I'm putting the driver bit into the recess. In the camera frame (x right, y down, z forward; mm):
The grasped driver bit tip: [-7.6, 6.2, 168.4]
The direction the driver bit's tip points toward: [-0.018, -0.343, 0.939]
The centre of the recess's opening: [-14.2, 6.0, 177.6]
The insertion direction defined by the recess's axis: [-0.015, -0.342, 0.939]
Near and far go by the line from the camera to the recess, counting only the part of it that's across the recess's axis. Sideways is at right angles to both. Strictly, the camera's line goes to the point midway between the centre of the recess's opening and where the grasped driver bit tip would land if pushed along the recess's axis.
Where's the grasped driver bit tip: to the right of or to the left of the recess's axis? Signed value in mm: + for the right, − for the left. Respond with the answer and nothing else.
6.0
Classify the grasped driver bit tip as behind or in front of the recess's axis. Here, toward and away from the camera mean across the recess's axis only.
in front
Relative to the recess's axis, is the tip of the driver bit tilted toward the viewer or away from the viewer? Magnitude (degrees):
0°
